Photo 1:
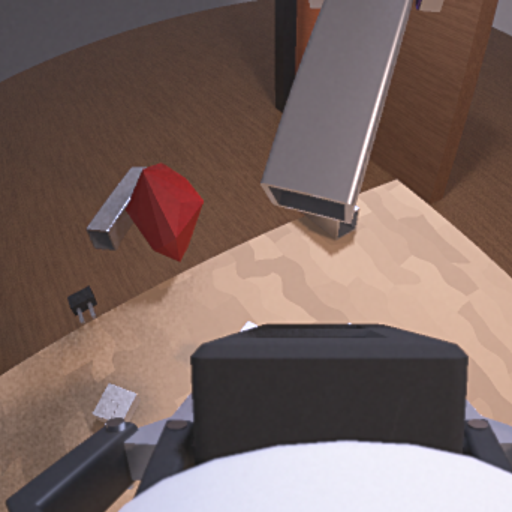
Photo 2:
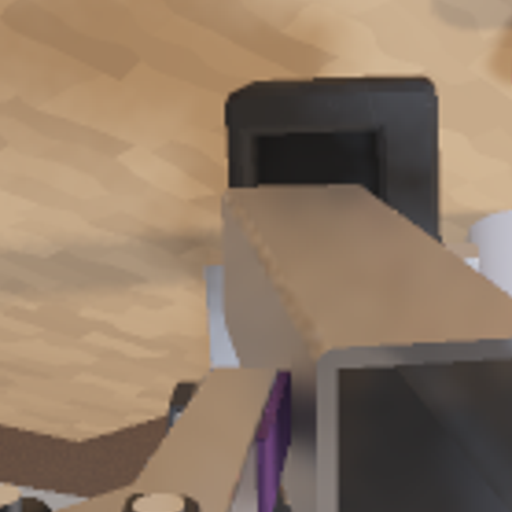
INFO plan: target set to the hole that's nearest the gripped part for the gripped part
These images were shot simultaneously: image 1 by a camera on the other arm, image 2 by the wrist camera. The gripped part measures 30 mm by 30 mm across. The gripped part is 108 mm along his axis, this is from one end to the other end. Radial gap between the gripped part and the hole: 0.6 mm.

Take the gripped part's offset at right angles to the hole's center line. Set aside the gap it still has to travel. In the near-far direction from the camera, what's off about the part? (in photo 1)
It's too near the camera.
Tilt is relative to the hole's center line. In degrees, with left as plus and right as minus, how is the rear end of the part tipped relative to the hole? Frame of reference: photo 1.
-15°
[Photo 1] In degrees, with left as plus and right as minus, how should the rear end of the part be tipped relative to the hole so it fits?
+15°
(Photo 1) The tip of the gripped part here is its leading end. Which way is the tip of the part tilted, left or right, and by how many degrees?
Left, 15 degrees
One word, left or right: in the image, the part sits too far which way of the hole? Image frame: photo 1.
left
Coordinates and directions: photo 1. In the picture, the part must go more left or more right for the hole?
More right
